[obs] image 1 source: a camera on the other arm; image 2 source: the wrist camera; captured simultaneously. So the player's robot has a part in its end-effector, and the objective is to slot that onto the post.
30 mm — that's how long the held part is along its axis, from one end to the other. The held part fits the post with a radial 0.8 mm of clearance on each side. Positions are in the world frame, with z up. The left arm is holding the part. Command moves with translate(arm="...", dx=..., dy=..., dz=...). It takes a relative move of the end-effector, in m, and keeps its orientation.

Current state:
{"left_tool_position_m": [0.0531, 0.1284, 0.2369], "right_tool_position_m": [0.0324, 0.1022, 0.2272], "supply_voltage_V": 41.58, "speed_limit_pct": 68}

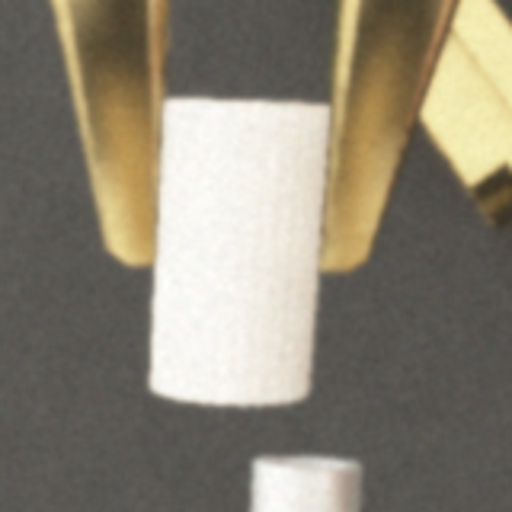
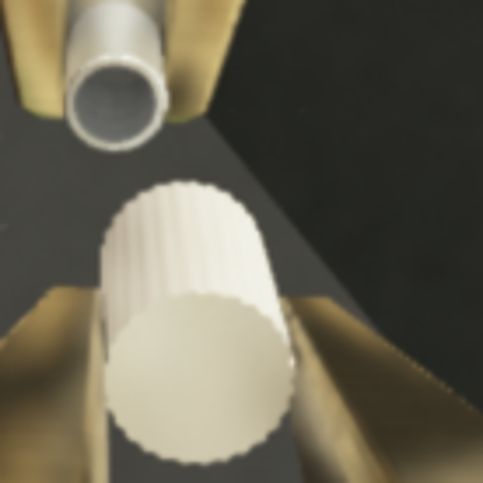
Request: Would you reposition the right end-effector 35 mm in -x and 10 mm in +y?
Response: translate(arm="right", dx=-0.0350, dy=0.0100, dz=0.0000)
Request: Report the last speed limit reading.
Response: 68%
